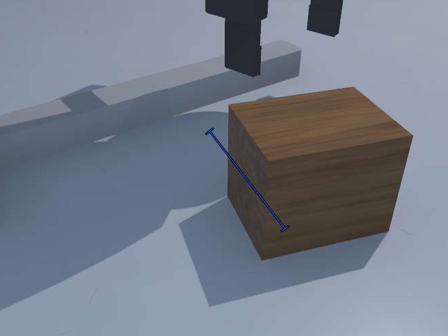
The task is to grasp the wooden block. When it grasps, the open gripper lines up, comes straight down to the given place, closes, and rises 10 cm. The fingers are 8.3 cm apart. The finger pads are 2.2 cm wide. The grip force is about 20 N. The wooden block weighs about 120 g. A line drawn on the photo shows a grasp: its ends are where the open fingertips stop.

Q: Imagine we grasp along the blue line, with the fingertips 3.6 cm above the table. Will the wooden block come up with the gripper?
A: Yes
